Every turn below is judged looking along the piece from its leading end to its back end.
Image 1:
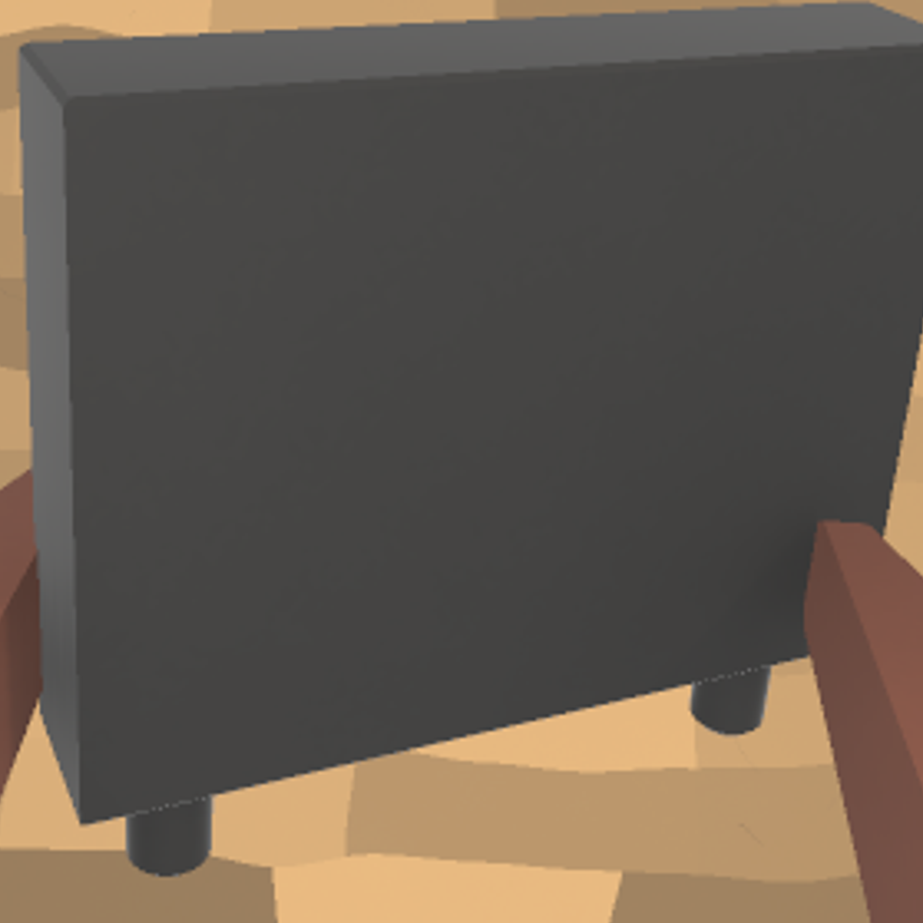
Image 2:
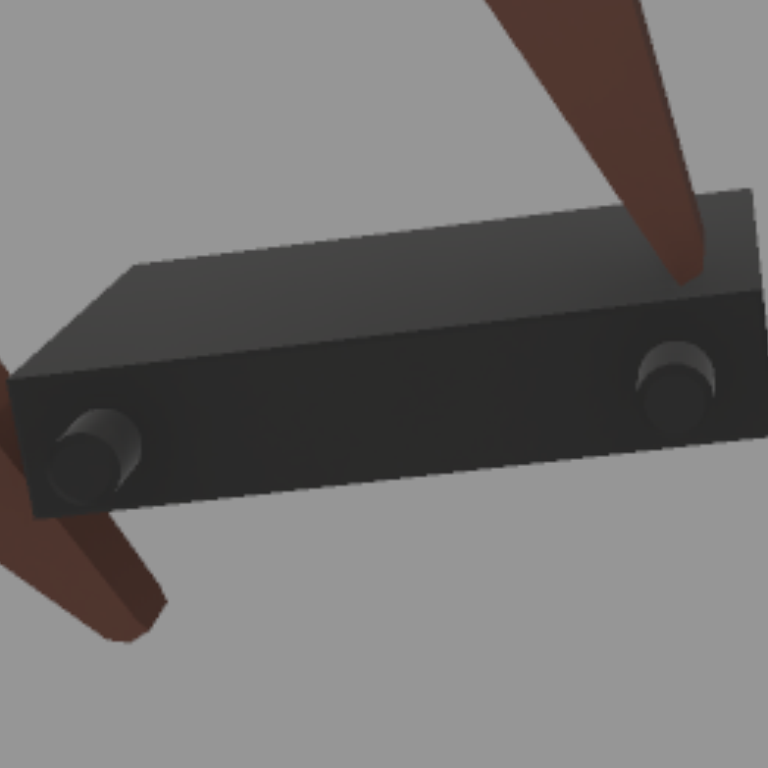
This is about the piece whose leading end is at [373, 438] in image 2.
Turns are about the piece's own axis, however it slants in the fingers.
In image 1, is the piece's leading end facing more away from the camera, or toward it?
Away
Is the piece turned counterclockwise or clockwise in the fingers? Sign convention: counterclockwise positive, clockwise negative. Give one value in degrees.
-27
